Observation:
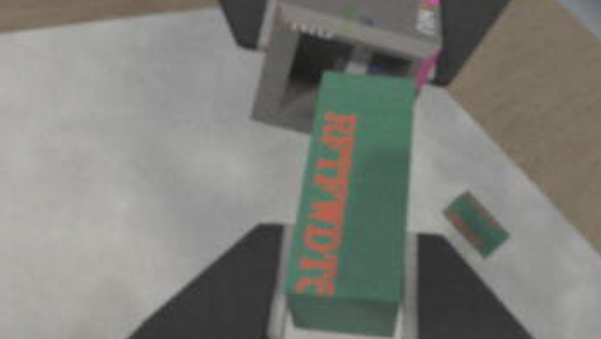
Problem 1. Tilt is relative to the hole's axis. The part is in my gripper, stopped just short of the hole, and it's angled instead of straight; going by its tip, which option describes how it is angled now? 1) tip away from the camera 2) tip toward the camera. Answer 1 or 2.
2

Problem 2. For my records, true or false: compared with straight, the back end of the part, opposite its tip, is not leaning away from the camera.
False

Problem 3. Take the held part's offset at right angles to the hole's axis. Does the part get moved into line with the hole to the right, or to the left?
left

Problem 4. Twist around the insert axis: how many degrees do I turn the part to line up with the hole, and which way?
14°, clockwise
